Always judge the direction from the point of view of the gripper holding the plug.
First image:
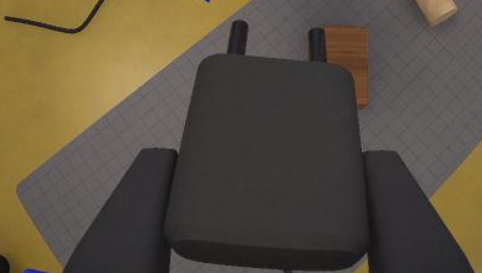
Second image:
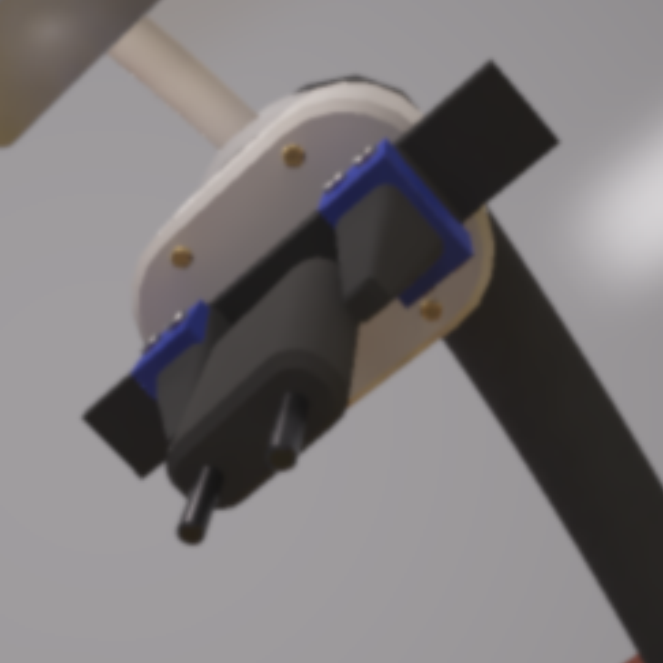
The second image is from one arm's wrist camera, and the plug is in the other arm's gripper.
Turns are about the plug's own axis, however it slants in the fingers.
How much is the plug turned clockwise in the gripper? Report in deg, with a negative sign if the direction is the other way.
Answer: 4
